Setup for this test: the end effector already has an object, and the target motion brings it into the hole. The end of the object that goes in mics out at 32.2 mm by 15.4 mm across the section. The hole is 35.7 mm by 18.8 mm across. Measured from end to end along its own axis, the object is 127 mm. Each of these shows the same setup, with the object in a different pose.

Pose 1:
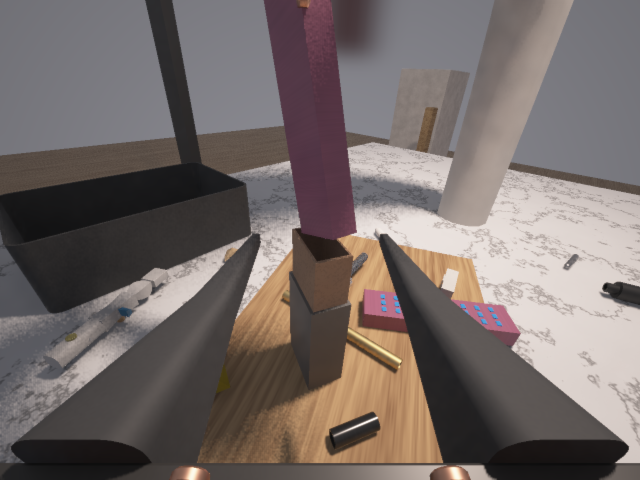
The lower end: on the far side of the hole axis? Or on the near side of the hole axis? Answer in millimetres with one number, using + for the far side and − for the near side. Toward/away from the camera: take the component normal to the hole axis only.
-1
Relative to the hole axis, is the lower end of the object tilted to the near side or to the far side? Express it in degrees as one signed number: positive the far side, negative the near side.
-17
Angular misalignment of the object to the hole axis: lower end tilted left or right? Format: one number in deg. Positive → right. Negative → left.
11
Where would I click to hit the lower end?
(327, 232)
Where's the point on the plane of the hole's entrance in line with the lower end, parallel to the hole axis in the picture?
(326, 241)

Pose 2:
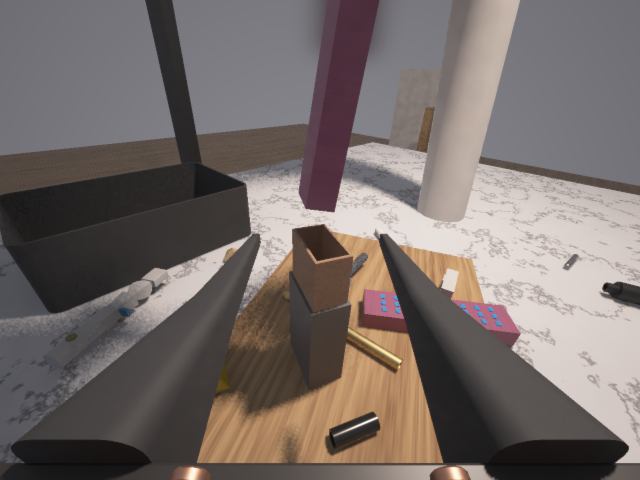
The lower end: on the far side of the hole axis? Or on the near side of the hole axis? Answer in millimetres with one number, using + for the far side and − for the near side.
10
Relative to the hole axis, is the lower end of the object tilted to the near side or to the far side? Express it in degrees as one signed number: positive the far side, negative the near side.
-8
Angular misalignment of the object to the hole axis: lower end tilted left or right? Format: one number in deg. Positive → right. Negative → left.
-8
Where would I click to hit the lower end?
(314, 201)
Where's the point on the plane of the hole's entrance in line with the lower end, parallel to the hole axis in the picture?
(313, 232)

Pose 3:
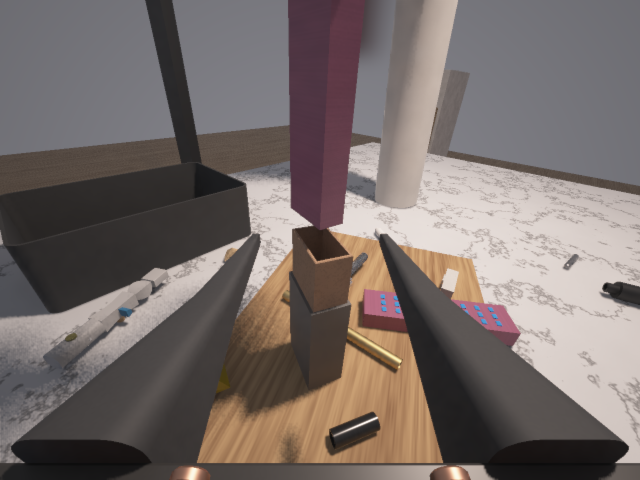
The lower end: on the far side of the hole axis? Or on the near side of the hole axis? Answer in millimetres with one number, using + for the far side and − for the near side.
11
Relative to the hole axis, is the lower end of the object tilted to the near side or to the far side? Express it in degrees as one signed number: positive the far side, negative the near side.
0
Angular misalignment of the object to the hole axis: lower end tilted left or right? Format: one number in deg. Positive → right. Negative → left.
0
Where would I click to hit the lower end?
(315, 215)
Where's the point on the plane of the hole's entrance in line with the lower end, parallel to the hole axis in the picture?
(314, 231)

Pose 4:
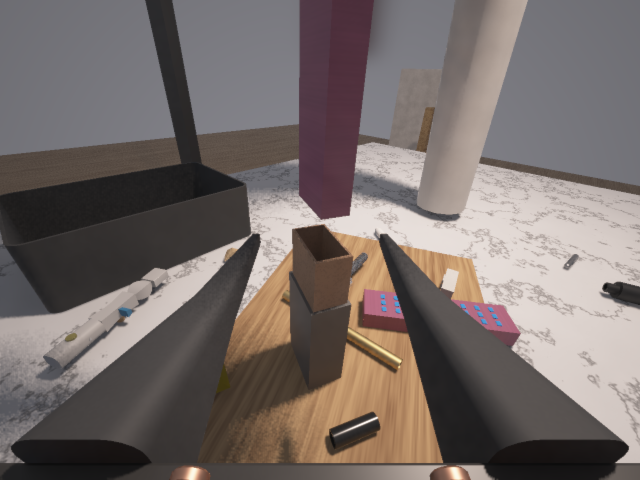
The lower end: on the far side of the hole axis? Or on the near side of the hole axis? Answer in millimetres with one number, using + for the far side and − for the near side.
0
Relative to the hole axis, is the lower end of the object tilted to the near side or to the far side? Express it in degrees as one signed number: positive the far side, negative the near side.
0
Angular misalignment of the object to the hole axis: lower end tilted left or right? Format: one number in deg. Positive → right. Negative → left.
0
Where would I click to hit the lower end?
(322, 204)
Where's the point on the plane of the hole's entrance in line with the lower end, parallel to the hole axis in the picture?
(320, 240)

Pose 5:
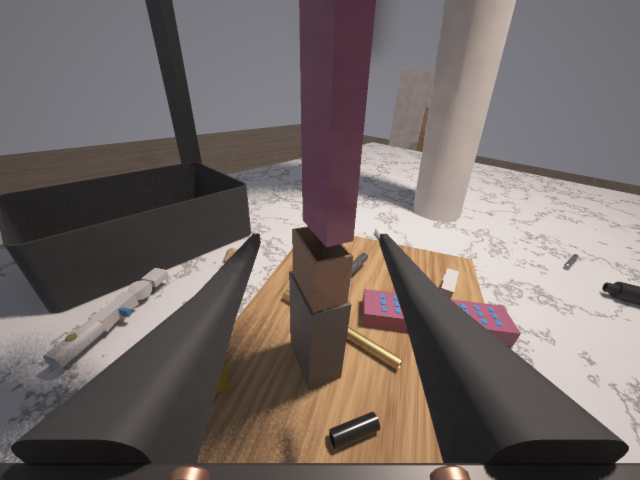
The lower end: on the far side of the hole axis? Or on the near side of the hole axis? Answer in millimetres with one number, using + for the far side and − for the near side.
-2
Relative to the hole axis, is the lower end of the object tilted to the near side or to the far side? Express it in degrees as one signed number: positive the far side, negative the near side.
-1
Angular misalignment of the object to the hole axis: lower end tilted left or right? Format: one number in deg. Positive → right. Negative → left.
2
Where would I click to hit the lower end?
(326, 230)
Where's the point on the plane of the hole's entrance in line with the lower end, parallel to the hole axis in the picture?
(325, 243)

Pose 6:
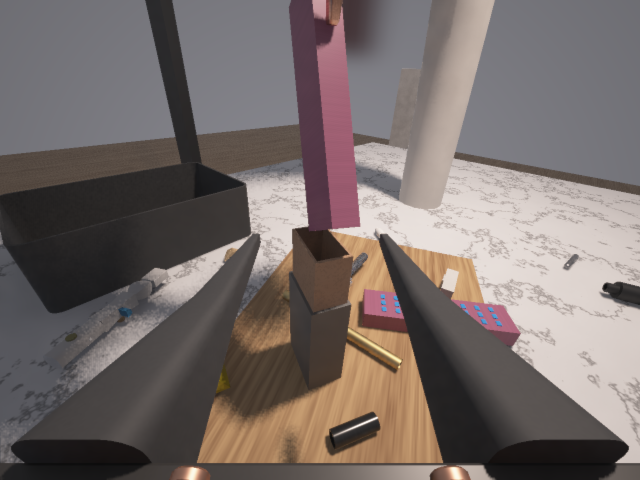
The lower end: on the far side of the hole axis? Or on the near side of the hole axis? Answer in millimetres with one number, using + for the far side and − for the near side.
-4
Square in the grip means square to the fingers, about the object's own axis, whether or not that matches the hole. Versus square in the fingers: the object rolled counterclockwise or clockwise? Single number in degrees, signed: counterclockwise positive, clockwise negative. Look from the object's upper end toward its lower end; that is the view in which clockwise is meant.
-1
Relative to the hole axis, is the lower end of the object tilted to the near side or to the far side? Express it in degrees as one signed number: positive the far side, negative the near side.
-29
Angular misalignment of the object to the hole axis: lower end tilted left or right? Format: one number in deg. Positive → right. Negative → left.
9
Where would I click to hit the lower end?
(332, 229)
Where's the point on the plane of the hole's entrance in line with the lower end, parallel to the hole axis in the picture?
(331, 245)

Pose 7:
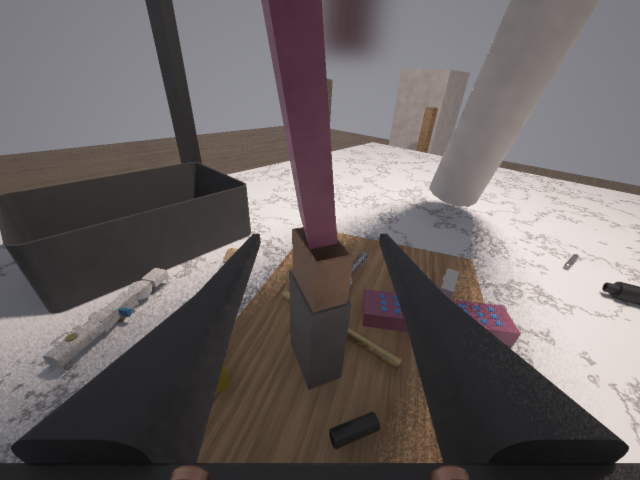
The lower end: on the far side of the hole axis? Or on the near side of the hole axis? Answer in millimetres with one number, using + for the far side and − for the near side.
6
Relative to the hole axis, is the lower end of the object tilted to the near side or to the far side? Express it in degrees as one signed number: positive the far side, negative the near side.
12
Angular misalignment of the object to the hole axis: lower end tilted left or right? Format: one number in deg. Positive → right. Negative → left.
7
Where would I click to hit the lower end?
(317, 227)
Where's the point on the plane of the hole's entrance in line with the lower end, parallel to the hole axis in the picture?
(316, 235)
